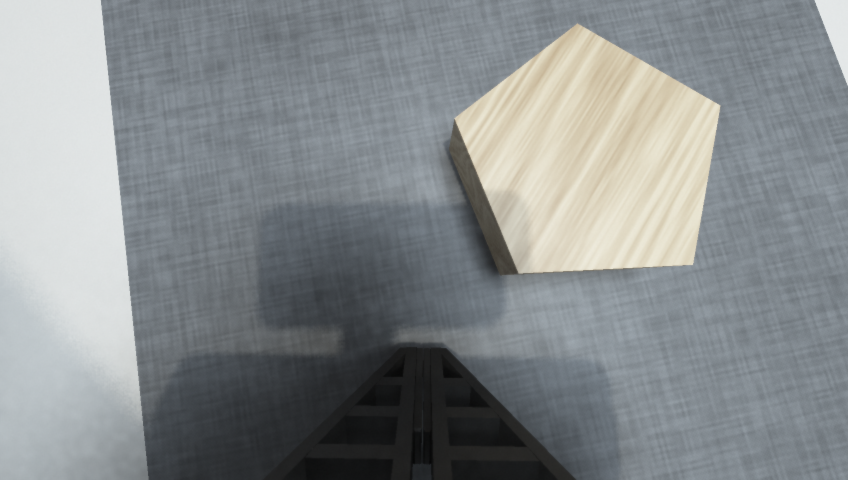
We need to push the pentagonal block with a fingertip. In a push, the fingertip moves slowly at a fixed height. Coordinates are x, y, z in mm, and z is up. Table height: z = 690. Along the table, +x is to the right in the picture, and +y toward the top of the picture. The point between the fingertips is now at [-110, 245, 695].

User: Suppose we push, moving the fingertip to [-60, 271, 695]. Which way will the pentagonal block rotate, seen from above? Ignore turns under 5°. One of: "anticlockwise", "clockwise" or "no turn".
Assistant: anticlockwise

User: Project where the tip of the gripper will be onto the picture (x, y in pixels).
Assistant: [613, 258]
